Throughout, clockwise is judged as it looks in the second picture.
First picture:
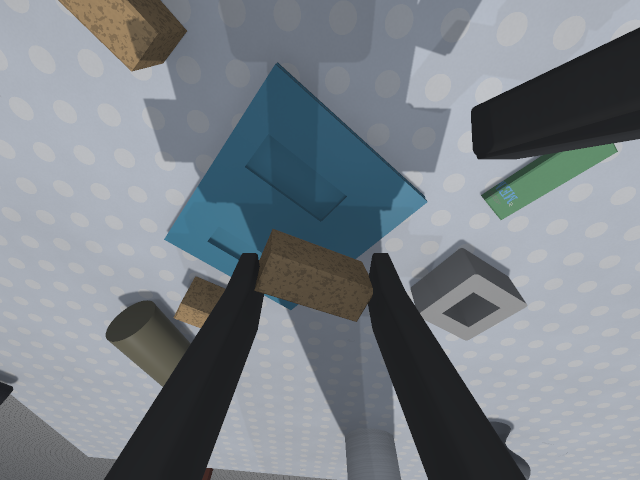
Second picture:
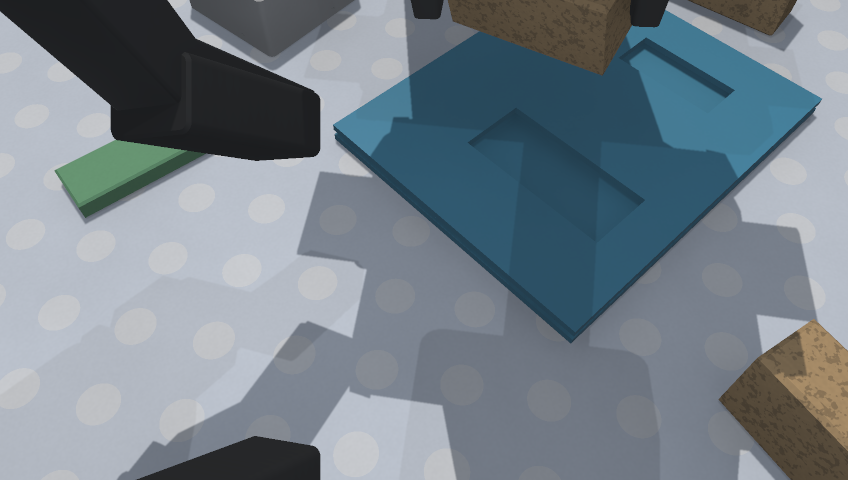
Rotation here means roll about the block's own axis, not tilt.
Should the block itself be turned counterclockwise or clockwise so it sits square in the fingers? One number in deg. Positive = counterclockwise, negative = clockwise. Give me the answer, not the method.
25

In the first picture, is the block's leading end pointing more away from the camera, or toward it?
away

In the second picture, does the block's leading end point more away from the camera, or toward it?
away
